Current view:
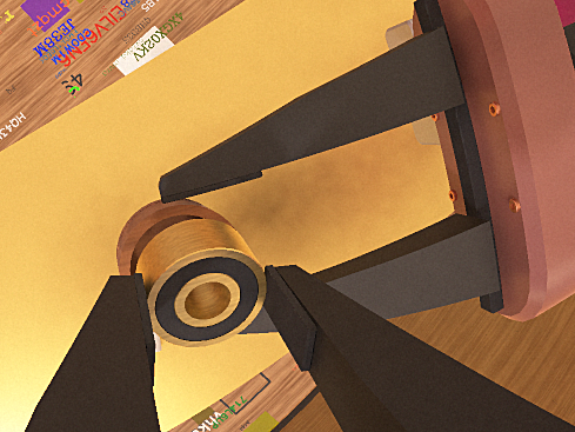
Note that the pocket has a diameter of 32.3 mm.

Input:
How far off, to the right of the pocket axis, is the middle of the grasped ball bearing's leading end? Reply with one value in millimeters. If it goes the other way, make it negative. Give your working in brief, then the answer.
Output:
Leading end at [193, 268], pocket at [183, 266]
Gap along the axis ≈ 17.4 mm
Pushed straight in, it lands at [183, 256]
Its miss has a component of 0.4 px to the left
Scale that way ≈ 3.28 px/mm
Offset = 0.4 / 3.28 = 0.1 mm
=> -0.1
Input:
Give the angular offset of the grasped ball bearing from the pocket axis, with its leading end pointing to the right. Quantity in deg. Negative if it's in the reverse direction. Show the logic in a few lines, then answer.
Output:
Leading end at [193, 268]
10 mm back along its center line: [202, 288]
If it were straight, that would be at [199, 276]
The difference has a component of 3.1 px to the right
At about 3.85 px/mm, that's 3.1 / 3.85 = 0.8 mm
Its rear end leans asin(0.8 / 10) = 5° that way, so its leading end points to the left
=> -5
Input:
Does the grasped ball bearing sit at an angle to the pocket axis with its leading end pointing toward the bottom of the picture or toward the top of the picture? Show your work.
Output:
Leading end at [193, 268]
10 mm back along its center line: [202, 288]
If it were straight, that would be at [199, 276]
The difference has a component of 12.7 px toward the bottom of the picture
At about 3.67 px/mm, that's 12.7 / 3.67 = 3.5 mm
Its rear end leans asin(3.5 / 10) = 20° that way, so its leading end points toward the top of the picture
=> Up
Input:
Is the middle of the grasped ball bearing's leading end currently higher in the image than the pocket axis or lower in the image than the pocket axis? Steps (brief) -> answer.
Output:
Leading end at [193, 268], pocket at [183, 266]
Gap along the axis ≈ 17.4 mm
Pushed straight in, it lands at [183, 256]
Its miss has a component of 10.1 px toward the top of the picture
Scale that way ≈ 3.15 px/mm
Offset = 10.1 / 3.15 = 3.2 mm
=> Higher
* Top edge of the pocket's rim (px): [183, 214]
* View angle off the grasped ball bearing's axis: 36°
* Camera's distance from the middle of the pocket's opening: 17.6 cm
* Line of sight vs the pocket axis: 15°
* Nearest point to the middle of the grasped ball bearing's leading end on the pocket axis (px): [193, 279]
